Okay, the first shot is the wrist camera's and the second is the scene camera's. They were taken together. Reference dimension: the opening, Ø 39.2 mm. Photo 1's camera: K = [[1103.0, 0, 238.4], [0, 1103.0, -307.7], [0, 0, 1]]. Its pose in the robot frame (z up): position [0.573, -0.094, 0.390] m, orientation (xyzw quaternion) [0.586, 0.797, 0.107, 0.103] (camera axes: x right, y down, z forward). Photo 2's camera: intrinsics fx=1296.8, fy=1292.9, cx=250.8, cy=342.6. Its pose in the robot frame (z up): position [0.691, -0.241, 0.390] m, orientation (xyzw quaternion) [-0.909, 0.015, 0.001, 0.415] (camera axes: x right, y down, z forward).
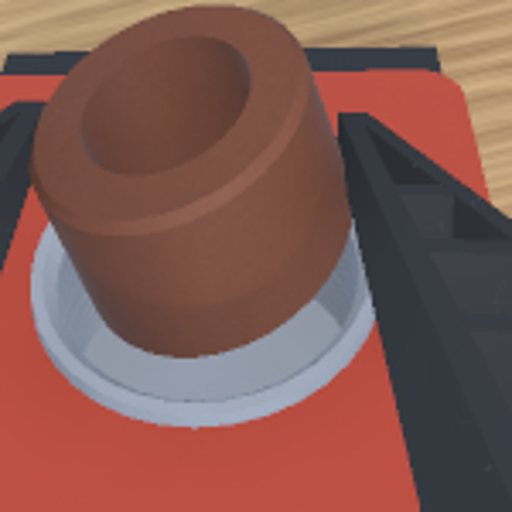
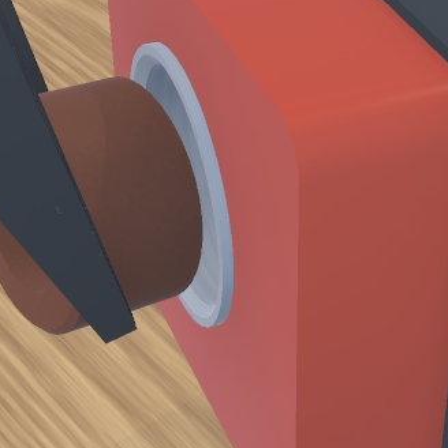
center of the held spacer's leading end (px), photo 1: [218, 223]
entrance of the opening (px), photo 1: [207, 254]
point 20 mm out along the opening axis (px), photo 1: [198, 125]
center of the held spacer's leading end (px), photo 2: [138, 189]
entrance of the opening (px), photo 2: [173, 188]
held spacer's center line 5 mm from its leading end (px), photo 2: [111, 197]
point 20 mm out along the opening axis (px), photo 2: [50, 216]
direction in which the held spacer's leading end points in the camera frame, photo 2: [0.81, -0.30, 0.51]
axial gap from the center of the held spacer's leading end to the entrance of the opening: 5.1 mm
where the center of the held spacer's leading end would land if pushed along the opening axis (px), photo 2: [169, 182]
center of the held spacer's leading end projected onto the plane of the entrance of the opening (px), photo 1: [220, 255]
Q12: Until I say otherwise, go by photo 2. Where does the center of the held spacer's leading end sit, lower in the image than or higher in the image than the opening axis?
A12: higher
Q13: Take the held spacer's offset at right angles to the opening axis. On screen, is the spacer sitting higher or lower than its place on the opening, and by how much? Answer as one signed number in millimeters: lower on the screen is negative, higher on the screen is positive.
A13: +1.1 mm
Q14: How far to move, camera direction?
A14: 1.4 mm toward the camera.
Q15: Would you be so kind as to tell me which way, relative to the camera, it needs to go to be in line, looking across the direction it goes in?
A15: Toward the camera
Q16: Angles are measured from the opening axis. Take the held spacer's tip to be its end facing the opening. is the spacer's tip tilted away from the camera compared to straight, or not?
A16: yes
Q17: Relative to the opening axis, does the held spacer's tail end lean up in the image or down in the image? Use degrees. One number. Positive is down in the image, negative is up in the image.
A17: +3
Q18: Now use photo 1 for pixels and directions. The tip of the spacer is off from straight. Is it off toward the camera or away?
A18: away
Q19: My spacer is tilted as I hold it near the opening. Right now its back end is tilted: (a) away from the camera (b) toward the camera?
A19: b
